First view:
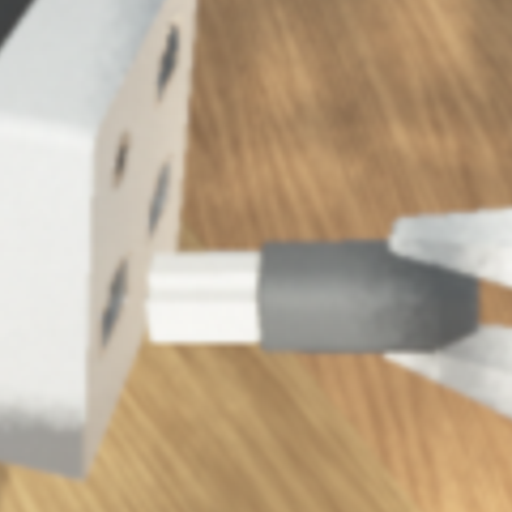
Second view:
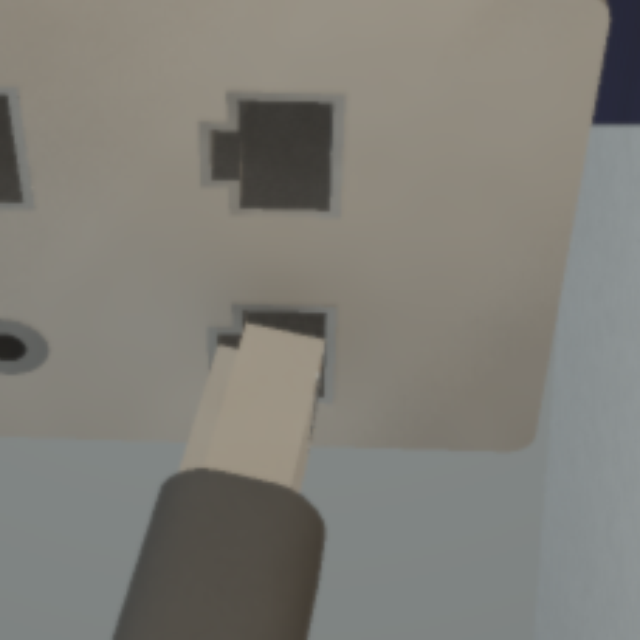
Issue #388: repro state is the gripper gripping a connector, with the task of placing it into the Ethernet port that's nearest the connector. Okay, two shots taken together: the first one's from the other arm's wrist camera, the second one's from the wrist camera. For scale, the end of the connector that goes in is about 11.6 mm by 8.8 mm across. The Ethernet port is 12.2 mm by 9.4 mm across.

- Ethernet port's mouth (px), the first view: (114, 306)
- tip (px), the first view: (154, 296)
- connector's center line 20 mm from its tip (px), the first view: (298, 296)
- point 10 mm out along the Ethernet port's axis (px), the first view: (184, 321)
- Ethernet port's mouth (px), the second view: (283, 355)
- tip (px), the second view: (281, 377)
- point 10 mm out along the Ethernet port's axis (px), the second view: (280, 458)
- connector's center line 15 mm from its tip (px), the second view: (240, 532)
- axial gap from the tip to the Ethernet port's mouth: 4.8 mm
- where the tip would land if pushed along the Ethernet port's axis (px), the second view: (282, 328)
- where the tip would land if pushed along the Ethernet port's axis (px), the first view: (121, 289)

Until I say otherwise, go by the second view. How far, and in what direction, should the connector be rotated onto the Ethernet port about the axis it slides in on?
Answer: 3 degrees counterclockwise

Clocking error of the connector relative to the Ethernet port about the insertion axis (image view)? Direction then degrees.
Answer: CW 3 deg

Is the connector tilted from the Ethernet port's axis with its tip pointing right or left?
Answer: right

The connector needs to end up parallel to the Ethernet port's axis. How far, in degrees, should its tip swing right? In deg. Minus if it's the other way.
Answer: -10

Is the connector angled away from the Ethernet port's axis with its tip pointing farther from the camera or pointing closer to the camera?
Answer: farther

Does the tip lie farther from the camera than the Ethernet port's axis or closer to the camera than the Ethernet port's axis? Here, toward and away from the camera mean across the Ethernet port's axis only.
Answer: closer

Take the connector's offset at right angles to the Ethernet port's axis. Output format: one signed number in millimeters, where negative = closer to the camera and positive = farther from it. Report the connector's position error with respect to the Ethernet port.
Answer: -3.7
